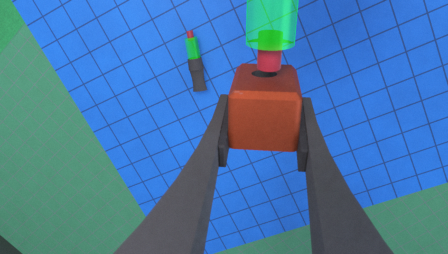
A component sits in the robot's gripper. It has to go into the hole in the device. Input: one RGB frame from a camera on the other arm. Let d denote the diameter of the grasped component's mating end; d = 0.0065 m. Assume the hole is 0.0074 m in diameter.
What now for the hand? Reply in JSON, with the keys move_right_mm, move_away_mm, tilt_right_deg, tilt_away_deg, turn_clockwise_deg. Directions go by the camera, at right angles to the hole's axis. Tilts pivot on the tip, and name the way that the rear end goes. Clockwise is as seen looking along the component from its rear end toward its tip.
{"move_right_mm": -1.2, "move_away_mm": 3.8, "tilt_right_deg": 0, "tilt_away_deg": 2, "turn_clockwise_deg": 0}
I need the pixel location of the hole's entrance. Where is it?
(264, 73)
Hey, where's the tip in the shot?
(268, 68)
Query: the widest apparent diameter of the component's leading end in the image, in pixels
24 px
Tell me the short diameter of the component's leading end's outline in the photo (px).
8 px
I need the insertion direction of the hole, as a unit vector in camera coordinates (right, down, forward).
[0.00, 0.90, 0.43]
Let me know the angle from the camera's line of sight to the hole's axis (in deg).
73 degrees
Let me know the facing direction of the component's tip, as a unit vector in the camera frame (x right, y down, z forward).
[0.00, 0.88, 0.47]
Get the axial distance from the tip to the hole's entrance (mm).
2.7 mm
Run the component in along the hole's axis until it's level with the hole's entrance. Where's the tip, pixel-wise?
(268, 77)
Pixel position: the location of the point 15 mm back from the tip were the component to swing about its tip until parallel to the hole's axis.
(271, 11)
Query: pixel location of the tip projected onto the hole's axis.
(264, 64)
